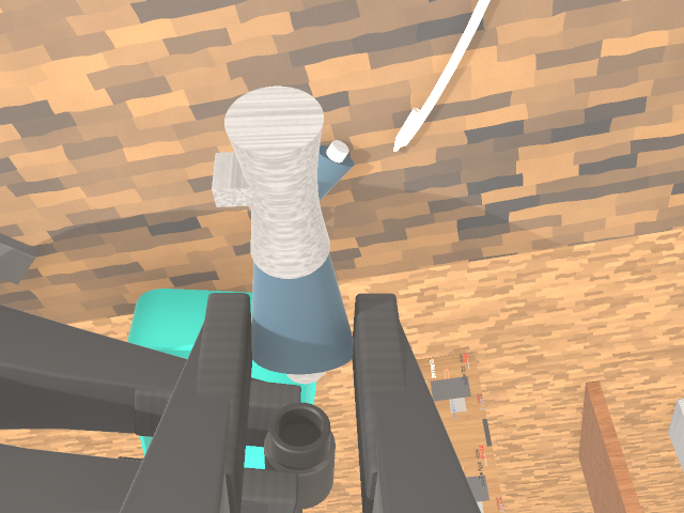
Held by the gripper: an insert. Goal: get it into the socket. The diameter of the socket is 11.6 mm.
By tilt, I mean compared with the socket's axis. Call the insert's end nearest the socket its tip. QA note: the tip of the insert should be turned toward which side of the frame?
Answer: Left

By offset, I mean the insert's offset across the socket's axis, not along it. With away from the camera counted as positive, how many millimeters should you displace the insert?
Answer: -2.7 mm

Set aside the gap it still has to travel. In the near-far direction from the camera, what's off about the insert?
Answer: It's too far from the camera.

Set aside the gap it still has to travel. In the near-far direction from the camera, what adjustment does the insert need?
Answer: Move it nearer the camera.

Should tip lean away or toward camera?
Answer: toward

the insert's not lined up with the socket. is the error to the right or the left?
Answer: to the right

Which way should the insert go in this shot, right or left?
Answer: It should go left.

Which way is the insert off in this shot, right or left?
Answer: It's off to the right.
